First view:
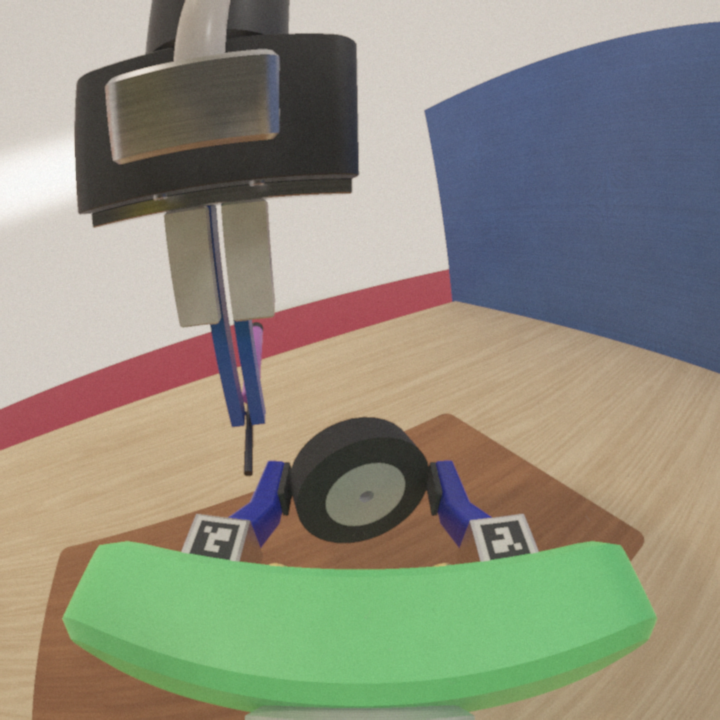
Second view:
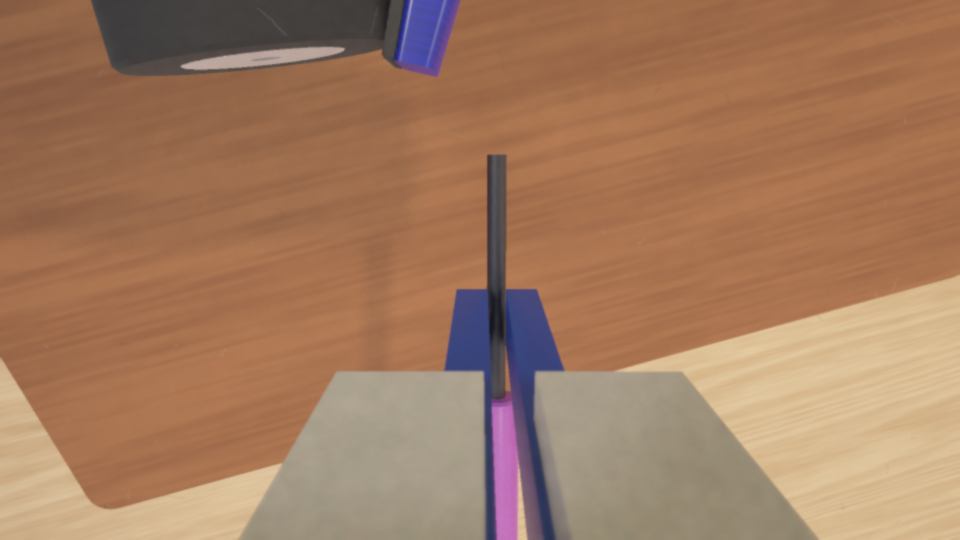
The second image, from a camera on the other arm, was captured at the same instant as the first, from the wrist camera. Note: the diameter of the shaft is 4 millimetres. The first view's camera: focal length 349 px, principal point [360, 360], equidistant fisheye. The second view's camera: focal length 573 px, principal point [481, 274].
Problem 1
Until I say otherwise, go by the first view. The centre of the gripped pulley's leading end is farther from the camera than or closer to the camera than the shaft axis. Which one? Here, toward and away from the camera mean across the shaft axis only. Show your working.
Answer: The first view: leading end at [353, 472], shaft at [248, 473]
The second view: leading end at [266, 58], shaft at [496, 155]
Let g be the gap along the axis, d the offset away from the first view's camera, and s the offset to the right in the first view
s ≈ 40.7 mm
In the first view it looks -1.1 mm out along the axis: 0.77 g + 0.62 d - 0.11 s = -1.1
In the second view it looks 16.8 mm out along the axis: 1.0 g - 0.08 d = 16.8
Solving: g = 15.7 mm, d = -14.0 mm
Final answer: Closer

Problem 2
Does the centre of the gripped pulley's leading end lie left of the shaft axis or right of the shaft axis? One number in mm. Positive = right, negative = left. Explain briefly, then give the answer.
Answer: Leading end at [353, 472], shaft at [248, 473]
Gap along the axis ≈ 15.7 mm
Pushed straight on, it lands at [345, 441]
Its miss has a component of 100.8 px right
Scale that way ≈ 2.48 px/mm
Offset = 100.8 / 2.48 = 40.6 mm
Final answer: +40.6

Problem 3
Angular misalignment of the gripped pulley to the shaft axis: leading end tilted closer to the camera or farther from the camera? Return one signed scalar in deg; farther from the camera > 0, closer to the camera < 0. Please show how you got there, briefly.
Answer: Leading end at [353, 472]
10 mm back along its center line: [362, 489]
If it were straight, that would be at [359, 493]
The difference has a component of 3.4 px closer to the camera
At about 1.68 px/mm, that's 3.4 / 1.68 = 2.0 mm
Its tail end leans asin(2.0 / 10) = 12° that way, so its leading end points farther from the camera
Final answer: +12

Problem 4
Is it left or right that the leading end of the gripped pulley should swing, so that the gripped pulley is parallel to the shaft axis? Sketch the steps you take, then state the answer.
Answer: Leading end at [353, 472]
10 mm back along its center line: [362, 489]
If it were straight, that would be at [359, 493]
The difference has a component of 3.4 px right
At about 2.88 px/mm, that's 3.4 / 2.88 = 1.2 mm
Its tail end leans asin(1.2 / 10) = 7° that way, so its leading end points left
Final answer: Right
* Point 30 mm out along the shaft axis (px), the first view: [248, 536]
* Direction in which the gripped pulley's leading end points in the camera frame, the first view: [-0.33, -0.34, 0.88]
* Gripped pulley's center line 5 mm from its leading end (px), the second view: [259, 28]
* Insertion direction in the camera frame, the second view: [0.00, 0.99, 0.12]
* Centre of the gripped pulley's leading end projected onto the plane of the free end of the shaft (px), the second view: [270, 149]
